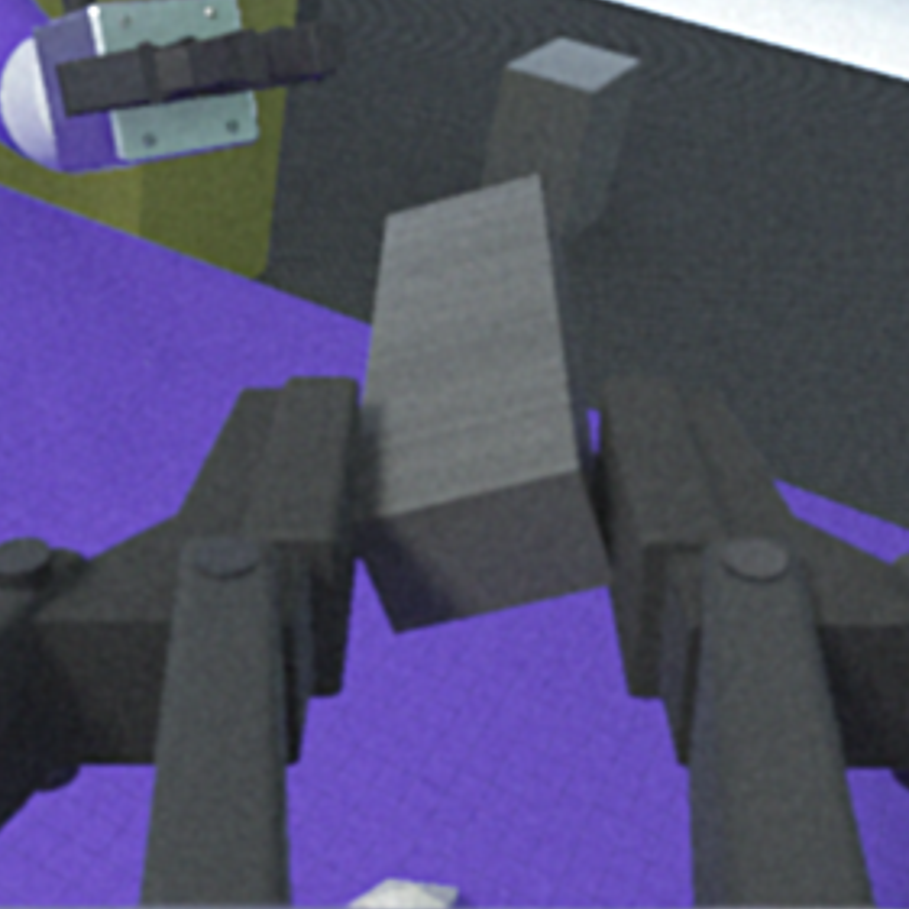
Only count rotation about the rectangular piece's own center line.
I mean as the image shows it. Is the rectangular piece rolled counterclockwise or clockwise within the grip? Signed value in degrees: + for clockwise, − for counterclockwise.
-17.7
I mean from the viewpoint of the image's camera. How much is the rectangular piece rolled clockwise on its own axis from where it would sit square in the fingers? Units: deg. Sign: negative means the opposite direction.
-17.7
